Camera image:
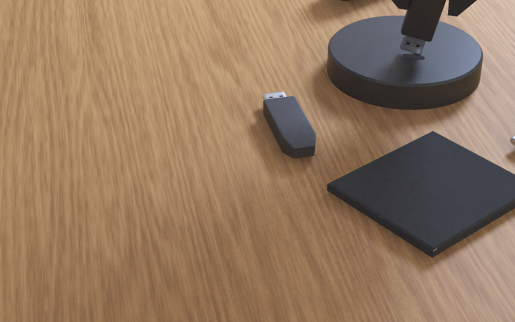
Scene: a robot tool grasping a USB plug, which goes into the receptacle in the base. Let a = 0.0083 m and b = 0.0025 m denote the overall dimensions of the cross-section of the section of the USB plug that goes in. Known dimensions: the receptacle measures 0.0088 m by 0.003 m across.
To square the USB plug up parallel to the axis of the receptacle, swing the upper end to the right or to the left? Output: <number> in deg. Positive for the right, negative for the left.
-12
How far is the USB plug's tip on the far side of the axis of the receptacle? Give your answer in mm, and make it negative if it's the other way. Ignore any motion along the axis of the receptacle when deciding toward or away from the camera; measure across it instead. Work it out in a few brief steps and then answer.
Tip at (410, 50), receptacle at (413, 56)
Gap along the axis ≈ 1.0 mm
Pushed straight in, it lands at (410, 53)
Its miss has a component of 3.4 px further from the camera
Scale that way ≈ 1.25 px/mm
Offset = 3.4 / 1.25 = 2.7 mm
Answer: 2.7
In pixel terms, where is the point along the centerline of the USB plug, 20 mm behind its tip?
(427, 3)
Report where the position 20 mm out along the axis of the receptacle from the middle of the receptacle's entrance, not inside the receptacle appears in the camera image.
(417, 6)
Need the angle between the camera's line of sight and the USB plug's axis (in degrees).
62°
